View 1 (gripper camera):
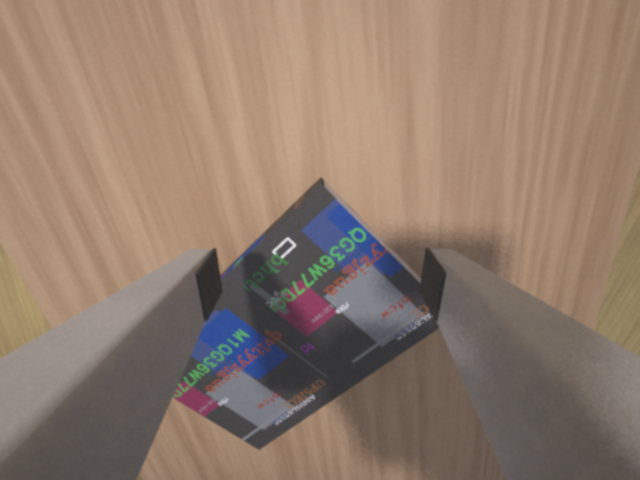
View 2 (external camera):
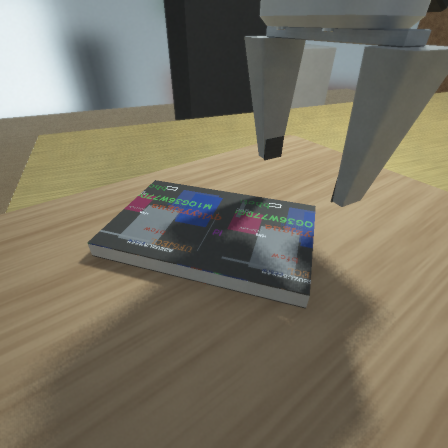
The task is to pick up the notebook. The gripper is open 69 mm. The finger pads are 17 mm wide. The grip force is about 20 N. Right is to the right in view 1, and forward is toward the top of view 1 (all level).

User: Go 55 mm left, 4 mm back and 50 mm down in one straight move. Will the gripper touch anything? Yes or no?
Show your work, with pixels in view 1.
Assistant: Path of the gripper's tip: (320, 269) to (208, 225)
Height above the table: 44 mm to -5 mm
After 48 mm, a finger hits the notebook at (319, 220).
Answer: Yes
